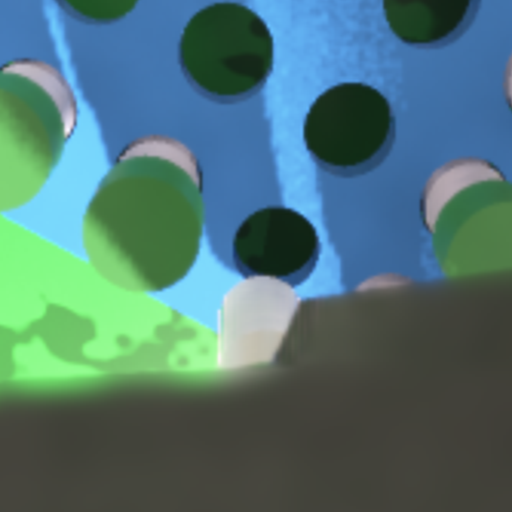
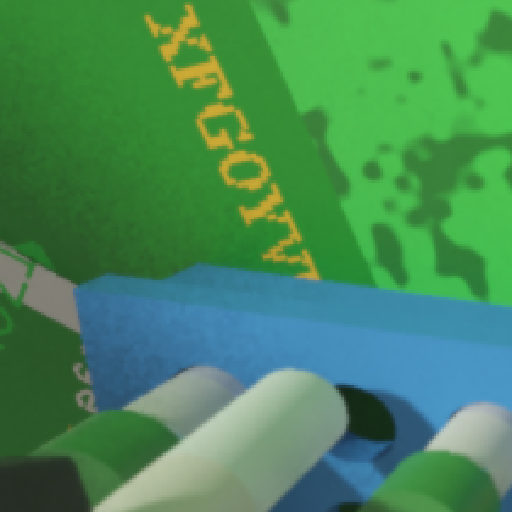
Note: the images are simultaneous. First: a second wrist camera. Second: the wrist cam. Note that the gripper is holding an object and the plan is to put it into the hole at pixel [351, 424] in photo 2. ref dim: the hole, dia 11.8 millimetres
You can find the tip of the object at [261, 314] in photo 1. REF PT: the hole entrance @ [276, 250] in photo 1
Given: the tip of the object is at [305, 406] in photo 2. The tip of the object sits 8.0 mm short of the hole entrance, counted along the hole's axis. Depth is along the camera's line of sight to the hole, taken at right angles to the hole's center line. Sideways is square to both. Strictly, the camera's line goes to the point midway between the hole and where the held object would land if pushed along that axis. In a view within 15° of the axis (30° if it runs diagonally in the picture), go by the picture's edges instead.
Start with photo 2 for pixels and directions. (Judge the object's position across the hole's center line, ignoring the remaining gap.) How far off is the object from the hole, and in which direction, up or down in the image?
5.3 mm up
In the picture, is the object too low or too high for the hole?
It's too high in the picture.
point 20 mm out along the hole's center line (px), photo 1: [280, 302]
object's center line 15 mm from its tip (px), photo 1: [264, 356]
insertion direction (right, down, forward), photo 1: [-0.01, -0.48, 0.88]
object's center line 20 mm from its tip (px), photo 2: [205, 494]
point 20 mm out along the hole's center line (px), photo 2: [266, 502]
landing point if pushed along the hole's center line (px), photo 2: [337, 380]
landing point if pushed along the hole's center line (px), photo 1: [260, 293]
